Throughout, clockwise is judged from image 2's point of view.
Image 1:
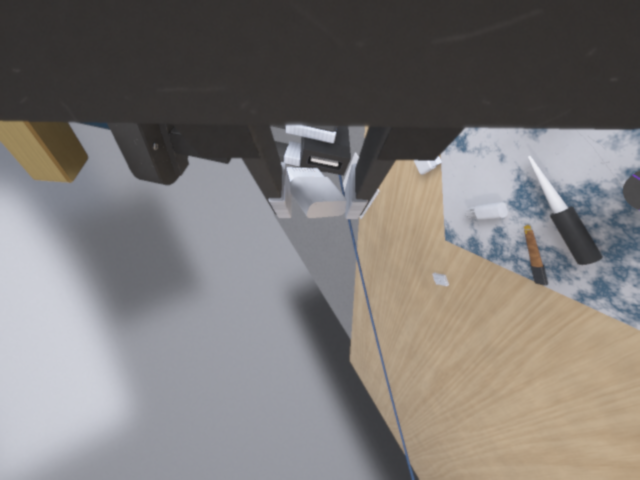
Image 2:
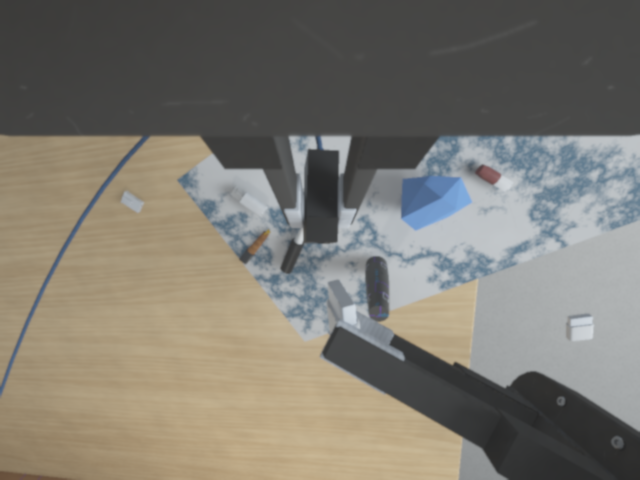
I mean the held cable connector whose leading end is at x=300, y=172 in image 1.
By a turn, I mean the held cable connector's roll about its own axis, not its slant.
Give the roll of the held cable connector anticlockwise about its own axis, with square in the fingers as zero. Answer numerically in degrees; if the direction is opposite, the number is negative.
21

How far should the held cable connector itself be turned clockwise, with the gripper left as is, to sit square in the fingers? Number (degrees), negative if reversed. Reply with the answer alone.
21

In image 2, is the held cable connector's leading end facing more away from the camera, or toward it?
Toward
